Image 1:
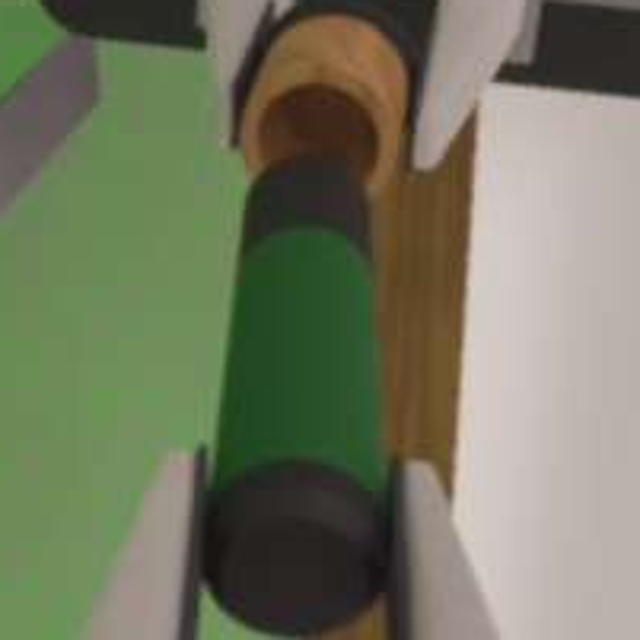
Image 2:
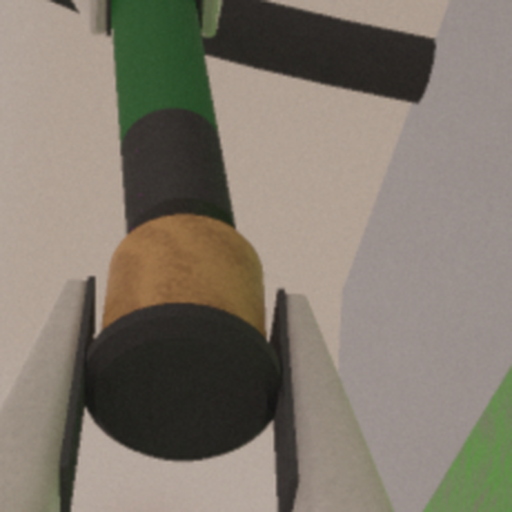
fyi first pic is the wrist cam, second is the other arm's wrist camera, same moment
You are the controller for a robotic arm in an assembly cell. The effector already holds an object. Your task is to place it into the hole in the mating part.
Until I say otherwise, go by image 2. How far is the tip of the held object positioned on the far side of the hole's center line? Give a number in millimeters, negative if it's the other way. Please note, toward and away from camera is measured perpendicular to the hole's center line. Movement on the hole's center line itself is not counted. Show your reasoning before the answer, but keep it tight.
Image 2: tip at [183, 250], hole at [185, 280]
Image 1: tip at [307, 210], hole at [317, 144]
Let g be the gap along the axis, d the offset away from image 2's camera, and s the offset to the right in image 2
s ≈ -0.5 mm
In image 2 it looks 4.4 mm out along the axis: 0.61 g - 0.79 d = 4.4
In image 1 it looks 8.3 mm out along the axis: 0.42 g + 0.89 d + 0.17 s = 8.3
Solving: g = 12.1 mm, d = 3.7 mm
So: 3.7
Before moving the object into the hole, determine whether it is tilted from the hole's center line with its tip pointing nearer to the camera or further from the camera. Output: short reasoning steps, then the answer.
Tip at [183, 250]
50 mm back along its center line: [160, 69]
If it were straight, that would be at [190, 89]
The difference has a component of 20.1 px nearer to the camera
At about 5.07 px/mm, that's 20.1 / 5.07 = 4.0 mm
Its tail end leans asin(4.0 / 50) = 5° that way, so its tip points further from the camera
So: Further
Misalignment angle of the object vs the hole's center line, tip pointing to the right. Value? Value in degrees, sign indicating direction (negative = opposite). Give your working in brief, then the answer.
Tip at [183, 250]
50 mm back along its center line: [160, 69]
If it were straight, that would be at [190, 89]
The difference has a component of 30.4 px to the left
At about 5.48 px/mm, that's 30.4 / 5.48 = 5.5 mm
Its tail end leans asin(5.5 / 50) = 6° that way, so its tip points to the right
So: 6
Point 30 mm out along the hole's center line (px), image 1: [286, 249]
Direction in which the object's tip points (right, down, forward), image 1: [0.01, -0.60, 0.80]
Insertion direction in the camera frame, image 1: [0.13, -0.65, 0.75]
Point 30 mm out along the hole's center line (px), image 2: [190, 164]
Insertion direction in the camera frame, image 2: [-0.03, 0.68, -0.73]
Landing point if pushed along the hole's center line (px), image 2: [181, 300]
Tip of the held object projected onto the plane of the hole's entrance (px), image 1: [319, 170]
